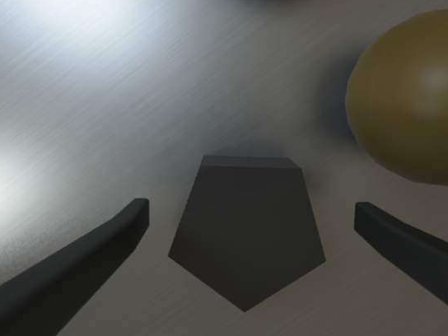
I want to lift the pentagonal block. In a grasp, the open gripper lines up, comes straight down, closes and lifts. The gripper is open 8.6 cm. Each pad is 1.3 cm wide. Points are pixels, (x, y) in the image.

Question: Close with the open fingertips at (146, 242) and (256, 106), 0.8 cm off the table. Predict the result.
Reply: It slips out as the fingers close.
